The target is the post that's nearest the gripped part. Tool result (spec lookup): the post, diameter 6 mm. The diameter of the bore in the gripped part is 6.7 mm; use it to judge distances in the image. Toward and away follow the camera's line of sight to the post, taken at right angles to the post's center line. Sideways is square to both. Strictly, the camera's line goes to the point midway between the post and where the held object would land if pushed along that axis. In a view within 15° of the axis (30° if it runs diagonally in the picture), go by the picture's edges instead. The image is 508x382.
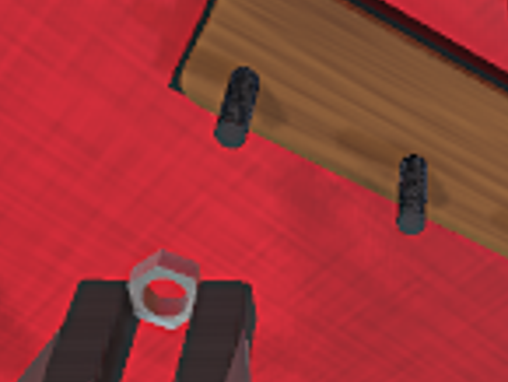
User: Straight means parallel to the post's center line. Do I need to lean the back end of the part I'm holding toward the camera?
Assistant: No.

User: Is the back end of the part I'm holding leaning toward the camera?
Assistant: Yes.

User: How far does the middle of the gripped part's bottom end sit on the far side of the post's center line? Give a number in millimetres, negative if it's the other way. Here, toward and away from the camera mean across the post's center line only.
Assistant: -2

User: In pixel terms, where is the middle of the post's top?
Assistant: (230, 136)

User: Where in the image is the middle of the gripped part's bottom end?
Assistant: (169, 279)

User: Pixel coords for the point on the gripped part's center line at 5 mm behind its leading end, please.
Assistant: (165, 297)

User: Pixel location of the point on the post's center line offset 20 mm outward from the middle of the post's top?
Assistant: (211, 204)

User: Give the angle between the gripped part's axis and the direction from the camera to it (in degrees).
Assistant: 32.7

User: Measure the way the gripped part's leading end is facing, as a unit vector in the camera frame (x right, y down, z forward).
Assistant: [-0.08, -0.58, 0.81]

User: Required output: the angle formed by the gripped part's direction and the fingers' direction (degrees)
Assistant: 11.9

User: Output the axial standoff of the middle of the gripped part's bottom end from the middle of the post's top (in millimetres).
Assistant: 42

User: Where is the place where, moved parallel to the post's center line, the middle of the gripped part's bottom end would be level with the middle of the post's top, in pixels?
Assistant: (215, 123)
